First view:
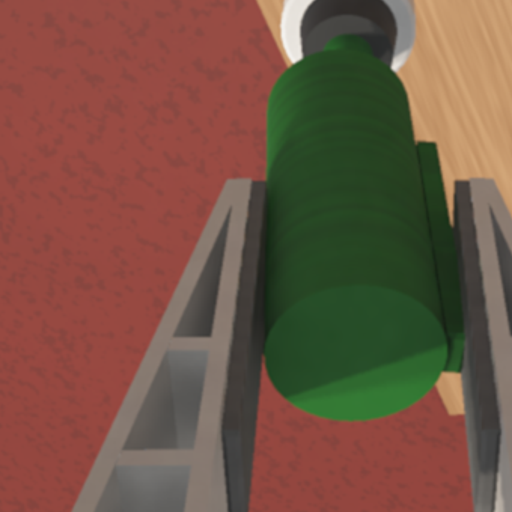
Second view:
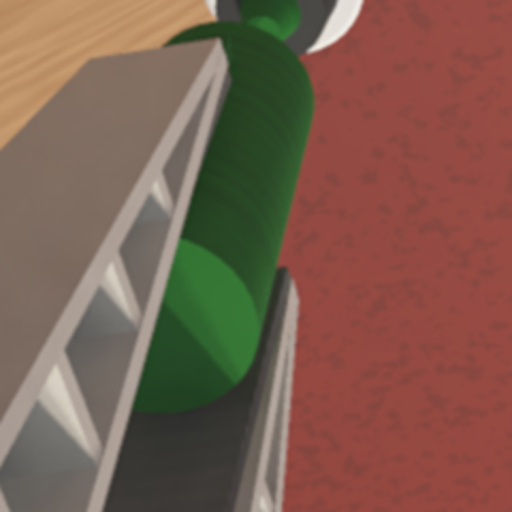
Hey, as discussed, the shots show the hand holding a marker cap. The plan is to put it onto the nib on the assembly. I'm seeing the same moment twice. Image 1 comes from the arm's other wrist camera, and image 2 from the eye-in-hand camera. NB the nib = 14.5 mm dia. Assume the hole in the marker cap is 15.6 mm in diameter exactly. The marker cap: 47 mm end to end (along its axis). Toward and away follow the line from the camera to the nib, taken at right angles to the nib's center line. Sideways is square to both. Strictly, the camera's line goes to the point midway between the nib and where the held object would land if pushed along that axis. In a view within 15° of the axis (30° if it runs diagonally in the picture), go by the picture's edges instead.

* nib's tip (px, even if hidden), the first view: [347, 74]
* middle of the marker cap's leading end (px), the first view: [338, 110]
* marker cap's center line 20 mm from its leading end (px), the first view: [344, 200]
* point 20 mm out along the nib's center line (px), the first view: [344, 147]
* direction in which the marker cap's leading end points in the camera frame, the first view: [-0.05, -0.59, 0.81]
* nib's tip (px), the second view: [262, 33]
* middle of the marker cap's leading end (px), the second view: [230, 97]
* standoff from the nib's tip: 13 mm
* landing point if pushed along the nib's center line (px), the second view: [250, 42]
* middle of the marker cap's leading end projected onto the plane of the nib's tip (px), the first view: [340, 63]
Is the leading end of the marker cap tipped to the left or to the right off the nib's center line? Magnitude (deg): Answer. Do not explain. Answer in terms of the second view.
left, 0.5°
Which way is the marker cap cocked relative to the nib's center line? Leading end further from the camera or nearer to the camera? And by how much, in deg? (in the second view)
further, 4.3°
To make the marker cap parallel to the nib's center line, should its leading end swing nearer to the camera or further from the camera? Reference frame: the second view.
nearer
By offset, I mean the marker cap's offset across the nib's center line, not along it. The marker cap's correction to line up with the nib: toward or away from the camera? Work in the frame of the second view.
Toward
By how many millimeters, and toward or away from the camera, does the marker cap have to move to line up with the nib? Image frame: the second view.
2 mm toward the camera.
